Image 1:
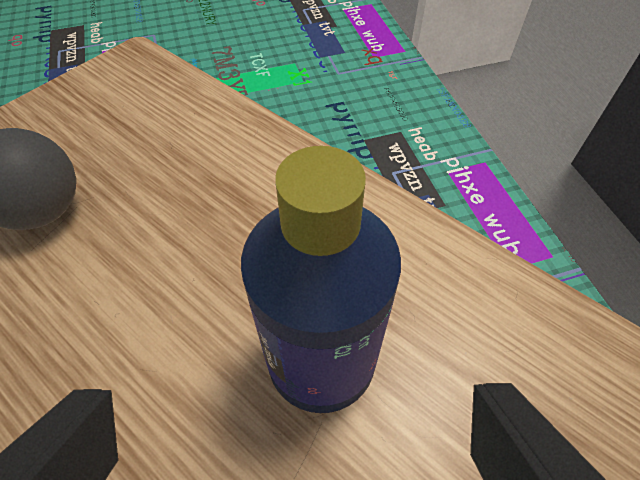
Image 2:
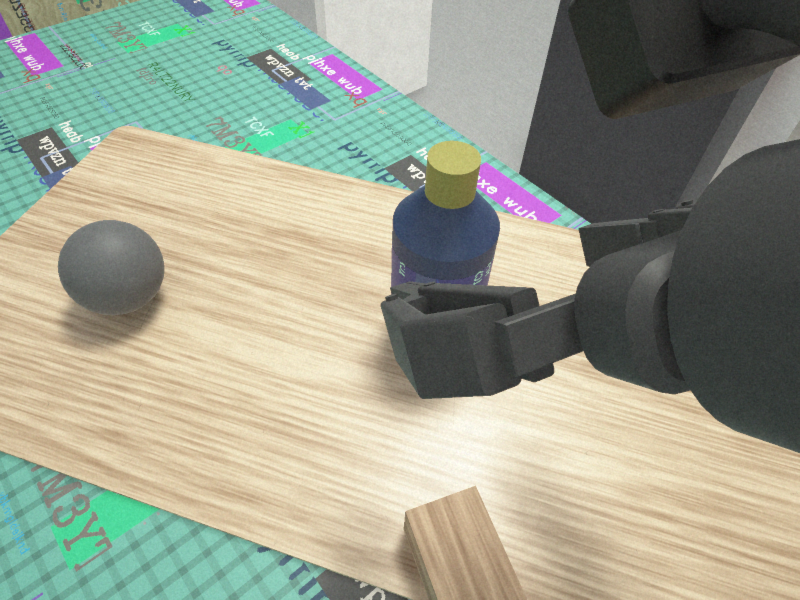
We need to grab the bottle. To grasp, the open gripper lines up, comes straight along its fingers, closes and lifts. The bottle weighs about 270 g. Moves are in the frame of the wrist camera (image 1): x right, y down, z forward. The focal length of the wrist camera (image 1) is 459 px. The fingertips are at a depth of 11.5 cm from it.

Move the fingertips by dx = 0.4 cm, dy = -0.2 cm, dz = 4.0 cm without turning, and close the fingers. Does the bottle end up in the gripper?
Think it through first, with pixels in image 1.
Open fingertips: (179, 371) and (443, 368)
Their height above the table: 10.7 cm
Way in: clear.
Between the pads: nothing. They close 0.9 cm short of it.
Answer: No
